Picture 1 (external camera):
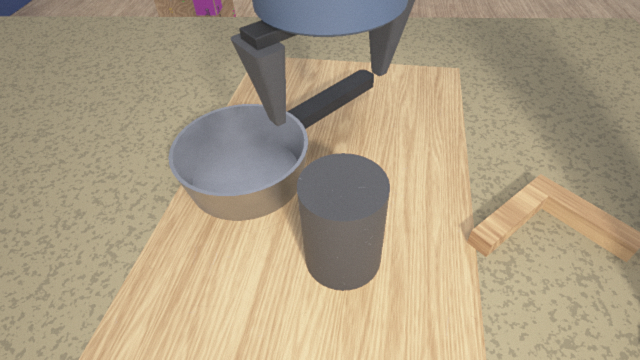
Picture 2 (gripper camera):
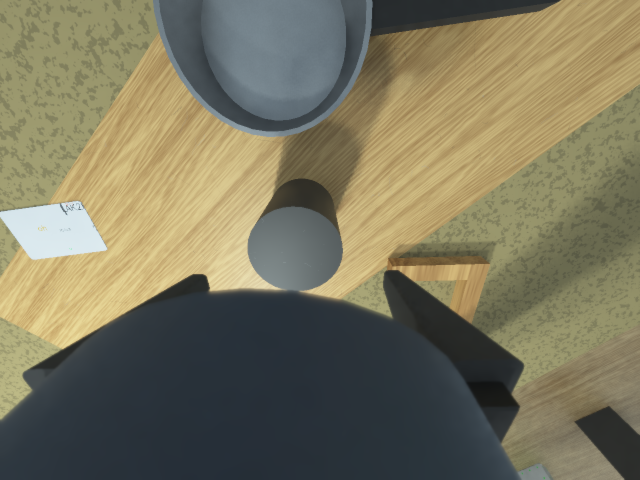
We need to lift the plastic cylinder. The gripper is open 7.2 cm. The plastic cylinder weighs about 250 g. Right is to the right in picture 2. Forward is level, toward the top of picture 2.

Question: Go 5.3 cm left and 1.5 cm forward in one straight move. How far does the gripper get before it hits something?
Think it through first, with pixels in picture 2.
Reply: Path of the gripper's tip: (296, 280) to (155, 249)
Height above the table: 14.7 cm to 14.7 cm
Nothing is in the way.
Answer: All the way
